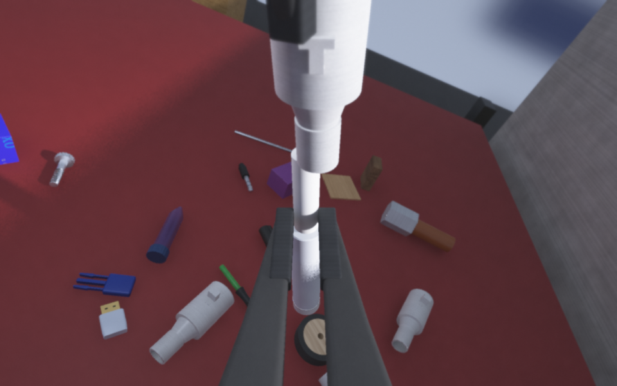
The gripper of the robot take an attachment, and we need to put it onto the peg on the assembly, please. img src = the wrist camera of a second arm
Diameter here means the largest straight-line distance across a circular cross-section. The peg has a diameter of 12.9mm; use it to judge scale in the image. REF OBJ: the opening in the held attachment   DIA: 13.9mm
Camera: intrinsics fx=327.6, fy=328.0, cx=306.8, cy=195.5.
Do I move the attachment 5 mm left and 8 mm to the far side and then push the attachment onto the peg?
No. Tilt the attachment's rear end 3.0 degrees to the far side, pivoting on its leading end. Then make that move, and slide it straight on.
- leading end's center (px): x=317, y=160
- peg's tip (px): x=305, y=150
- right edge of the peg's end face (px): x=315, y=150
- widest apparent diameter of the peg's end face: 20 px
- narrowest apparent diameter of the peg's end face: 12 px
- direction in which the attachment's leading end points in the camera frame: [0.02, 0.69, 0.72]
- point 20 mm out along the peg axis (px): x=305, y=108
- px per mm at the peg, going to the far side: 1.3
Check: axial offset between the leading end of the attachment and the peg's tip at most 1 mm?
yes
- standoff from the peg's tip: 1 mm
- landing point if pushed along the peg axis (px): x=317, y=161
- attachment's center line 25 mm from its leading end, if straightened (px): x=319, y=105
